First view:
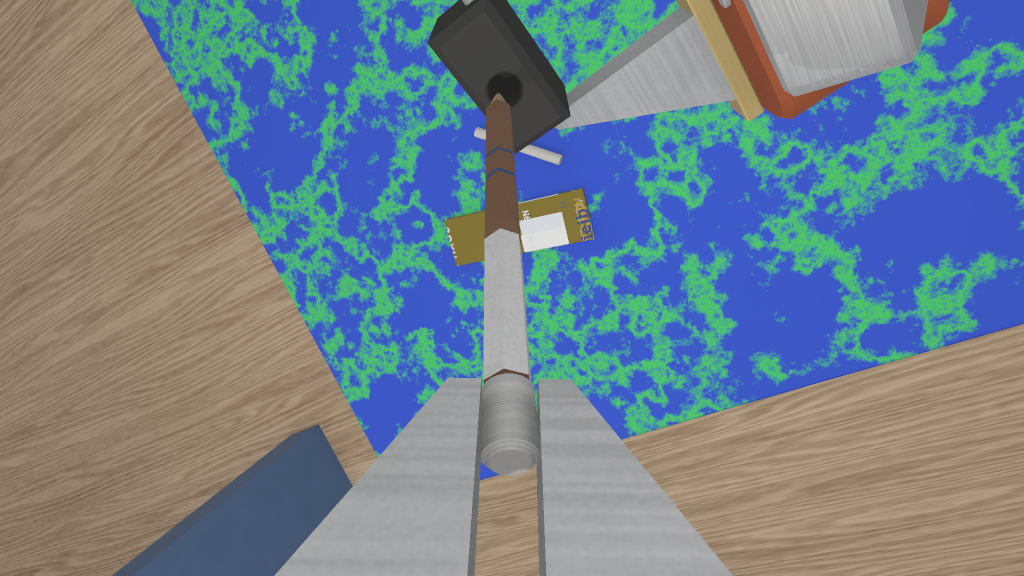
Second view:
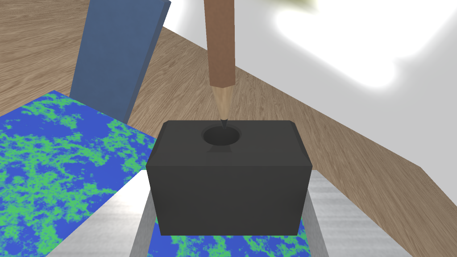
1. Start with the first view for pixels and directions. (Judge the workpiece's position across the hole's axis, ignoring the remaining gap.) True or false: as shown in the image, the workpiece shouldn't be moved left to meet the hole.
True

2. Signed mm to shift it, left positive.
-2.0 mm

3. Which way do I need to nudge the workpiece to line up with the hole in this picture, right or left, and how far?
Right, 2.0 mm

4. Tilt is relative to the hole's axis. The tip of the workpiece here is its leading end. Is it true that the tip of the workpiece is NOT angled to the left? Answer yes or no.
no
